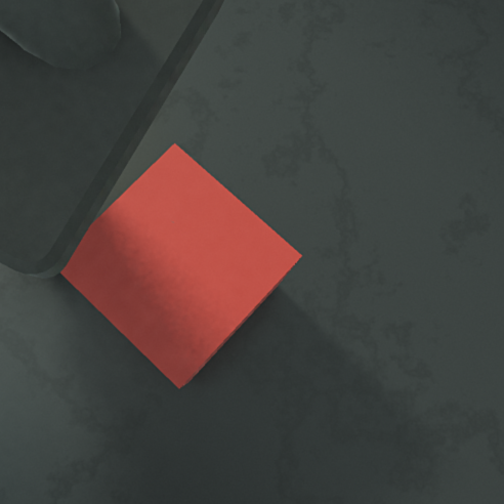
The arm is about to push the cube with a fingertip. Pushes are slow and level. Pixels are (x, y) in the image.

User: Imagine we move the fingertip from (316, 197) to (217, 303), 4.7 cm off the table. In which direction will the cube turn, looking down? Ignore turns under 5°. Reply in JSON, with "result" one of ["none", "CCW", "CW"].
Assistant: {"result": "CW"}
